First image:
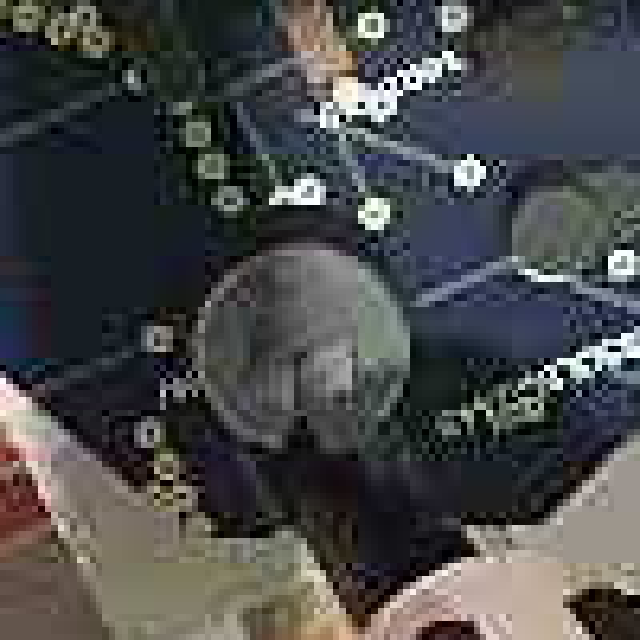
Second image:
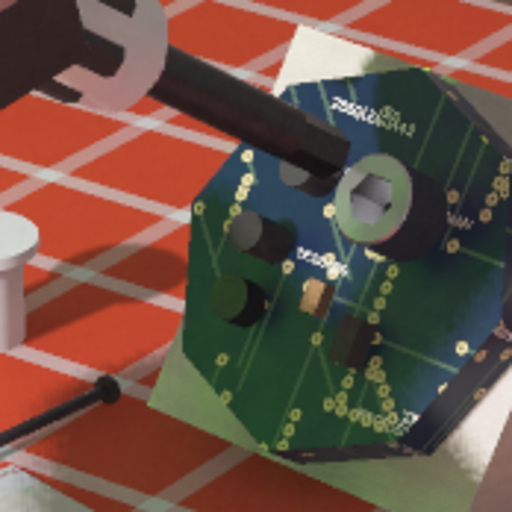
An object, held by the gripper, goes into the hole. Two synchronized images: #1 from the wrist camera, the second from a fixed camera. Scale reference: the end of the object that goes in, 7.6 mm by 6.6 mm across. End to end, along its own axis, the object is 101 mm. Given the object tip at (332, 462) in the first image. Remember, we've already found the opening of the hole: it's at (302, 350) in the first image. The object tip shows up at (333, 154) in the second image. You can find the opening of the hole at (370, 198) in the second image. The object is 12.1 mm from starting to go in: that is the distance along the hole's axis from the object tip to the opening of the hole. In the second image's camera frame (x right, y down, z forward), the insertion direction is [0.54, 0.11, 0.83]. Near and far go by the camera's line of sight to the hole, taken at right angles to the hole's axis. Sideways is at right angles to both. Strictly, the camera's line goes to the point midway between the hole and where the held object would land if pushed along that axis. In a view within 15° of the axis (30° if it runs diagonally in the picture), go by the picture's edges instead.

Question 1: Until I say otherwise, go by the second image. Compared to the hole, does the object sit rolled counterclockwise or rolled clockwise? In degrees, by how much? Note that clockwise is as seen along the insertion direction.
clockwise, 23°
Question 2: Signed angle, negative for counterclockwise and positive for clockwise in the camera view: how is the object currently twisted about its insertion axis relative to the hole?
23°
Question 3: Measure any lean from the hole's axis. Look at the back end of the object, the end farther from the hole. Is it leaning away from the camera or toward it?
Away
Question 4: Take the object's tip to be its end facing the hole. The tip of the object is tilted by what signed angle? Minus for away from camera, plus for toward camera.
+9°
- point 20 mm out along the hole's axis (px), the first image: (311, 463)
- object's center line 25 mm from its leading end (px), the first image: (423, 601)
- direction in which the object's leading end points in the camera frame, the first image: [-0.16, -0.18, 0.97]
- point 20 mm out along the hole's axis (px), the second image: (294, 161)
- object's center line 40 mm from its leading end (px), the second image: (137, 60)
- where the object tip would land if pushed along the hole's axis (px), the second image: (378, 177)
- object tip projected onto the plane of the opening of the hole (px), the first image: (325, 394)
